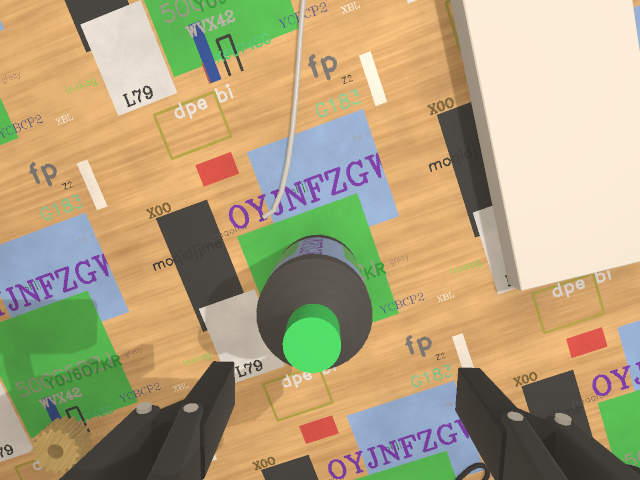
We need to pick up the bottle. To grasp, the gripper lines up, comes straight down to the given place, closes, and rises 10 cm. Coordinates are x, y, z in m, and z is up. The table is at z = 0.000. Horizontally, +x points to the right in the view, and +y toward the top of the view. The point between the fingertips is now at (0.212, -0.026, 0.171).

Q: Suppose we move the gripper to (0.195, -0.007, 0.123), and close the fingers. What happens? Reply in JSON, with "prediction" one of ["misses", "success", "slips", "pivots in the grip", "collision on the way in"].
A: {"prediction": "success"}

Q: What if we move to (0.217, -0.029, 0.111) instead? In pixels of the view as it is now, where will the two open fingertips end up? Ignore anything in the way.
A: (267, 337) and (433, 341)

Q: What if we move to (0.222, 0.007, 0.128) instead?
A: (270, 282) and (453, 286)

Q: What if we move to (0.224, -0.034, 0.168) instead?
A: (265, 397) and (482, 403)
